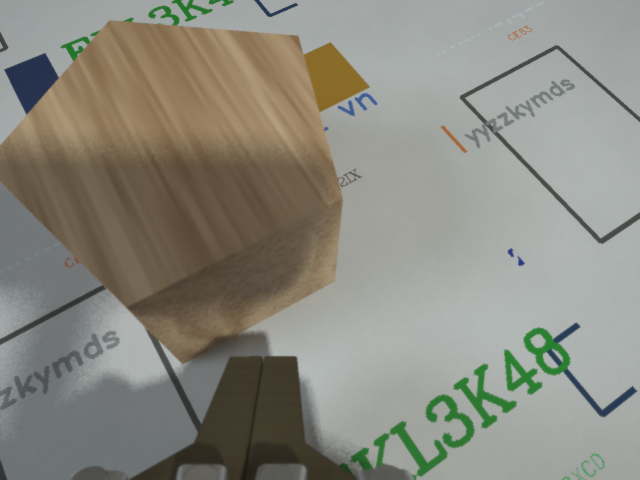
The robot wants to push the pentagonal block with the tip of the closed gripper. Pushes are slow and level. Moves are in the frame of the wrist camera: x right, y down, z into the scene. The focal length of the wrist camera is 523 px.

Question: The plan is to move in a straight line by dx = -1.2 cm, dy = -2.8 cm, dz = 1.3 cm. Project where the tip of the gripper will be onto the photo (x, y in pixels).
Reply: (221, 268)

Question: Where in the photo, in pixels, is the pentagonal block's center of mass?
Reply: (195, 189)

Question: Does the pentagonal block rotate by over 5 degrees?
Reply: No

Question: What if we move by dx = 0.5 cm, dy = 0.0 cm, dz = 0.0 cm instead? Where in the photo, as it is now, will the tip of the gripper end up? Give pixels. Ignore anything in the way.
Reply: (289, 405)
